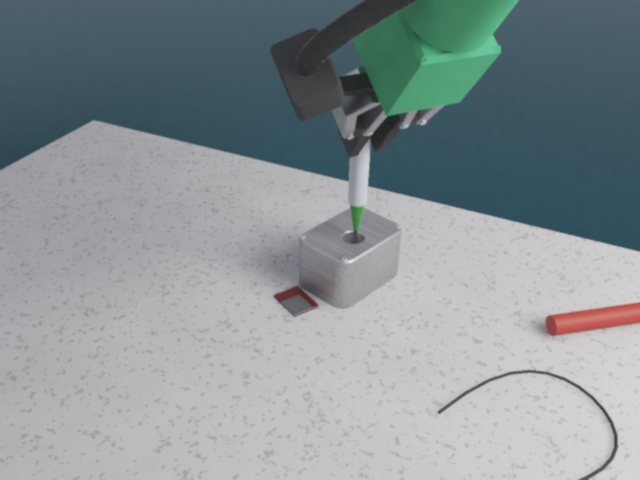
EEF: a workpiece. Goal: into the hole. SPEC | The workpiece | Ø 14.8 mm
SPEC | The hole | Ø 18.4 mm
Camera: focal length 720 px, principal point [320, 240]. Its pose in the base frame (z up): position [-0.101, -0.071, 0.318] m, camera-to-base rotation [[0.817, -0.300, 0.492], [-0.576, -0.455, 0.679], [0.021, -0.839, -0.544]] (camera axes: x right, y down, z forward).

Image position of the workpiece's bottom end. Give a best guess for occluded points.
[355, 237]
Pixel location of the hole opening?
[353, 237]
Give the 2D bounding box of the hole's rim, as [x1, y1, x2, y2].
[342, 231, 364, 243]
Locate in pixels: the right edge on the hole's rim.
[364, 237]
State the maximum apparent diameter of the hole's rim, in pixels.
23
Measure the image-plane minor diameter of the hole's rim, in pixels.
12
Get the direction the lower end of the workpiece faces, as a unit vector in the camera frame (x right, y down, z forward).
[-0.02, 0.84, 0.54]
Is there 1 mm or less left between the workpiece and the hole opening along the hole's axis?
Yes
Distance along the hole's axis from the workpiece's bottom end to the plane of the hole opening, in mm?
0.2 mm
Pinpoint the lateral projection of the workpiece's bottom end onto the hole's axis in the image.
[353, 237]
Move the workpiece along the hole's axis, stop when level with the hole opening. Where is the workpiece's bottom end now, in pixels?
[355, 237]
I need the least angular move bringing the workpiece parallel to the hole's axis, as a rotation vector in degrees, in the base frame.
[0, 0, 0]
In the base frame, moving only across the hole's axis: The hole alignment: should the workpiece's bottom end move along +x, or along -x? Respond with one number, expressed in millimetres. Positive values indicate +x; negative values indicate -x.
-1.3
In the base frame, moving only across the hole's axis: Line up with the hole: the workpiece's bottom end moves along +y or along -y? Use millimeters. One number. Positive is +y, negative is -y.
1.0
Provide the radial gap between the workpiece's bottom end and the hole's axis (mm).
1.7
